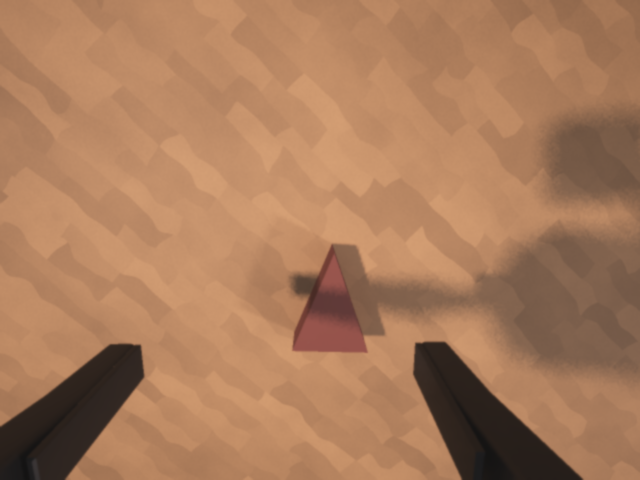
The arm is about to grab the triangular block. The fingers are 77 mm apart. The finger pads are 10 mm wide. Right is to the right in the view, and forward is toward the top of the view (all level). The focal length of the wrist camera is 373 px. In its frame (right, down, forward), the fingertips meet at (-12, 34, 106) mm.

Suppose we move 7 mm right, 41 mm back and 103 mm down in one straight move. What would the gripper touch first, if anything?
The table

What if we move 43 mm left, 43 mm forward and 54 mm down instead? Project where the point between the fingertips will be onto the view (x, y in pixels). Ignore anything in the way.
(182, 190)
